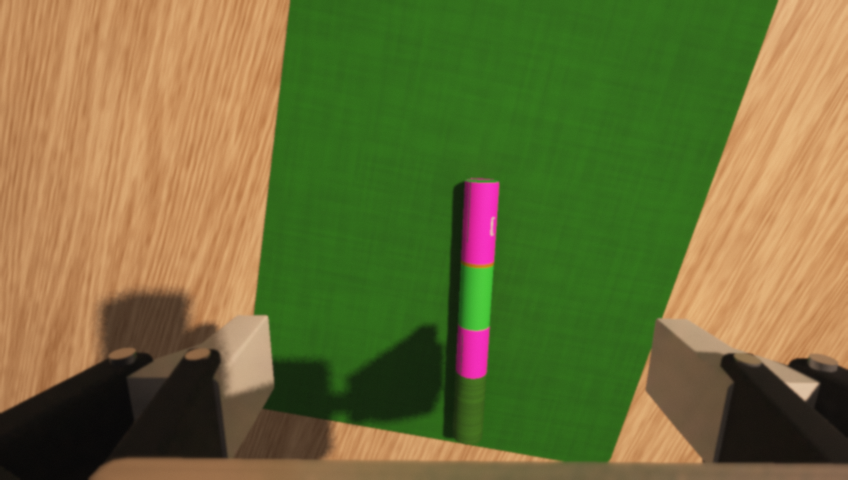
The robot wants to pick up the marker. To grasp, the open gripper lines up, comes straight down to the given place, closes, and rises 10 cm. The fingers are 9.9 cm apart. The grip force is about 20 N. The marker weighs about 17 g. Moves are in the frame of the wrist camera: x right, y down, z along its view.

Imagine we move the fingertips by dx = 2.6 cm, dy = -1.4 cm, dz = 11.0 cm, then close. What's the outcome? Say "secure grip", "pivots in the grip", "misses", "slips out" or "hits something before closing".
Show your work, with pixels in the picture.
Open fingertips: [397, 270] and [594, 272]
Their height above the table: 0.6 cm
Way in: clear.
The fingers overlap it by 1.0 cm from their tips.
Width at the pads: 1.8 cm
Once gripped, the pads press on it head-on.
Weight: about 17 g
Center of mass: [474, 318], 2.5 cm horizontally from the middle of where it's gripped
The pads can hold that.
Answer: secure grip
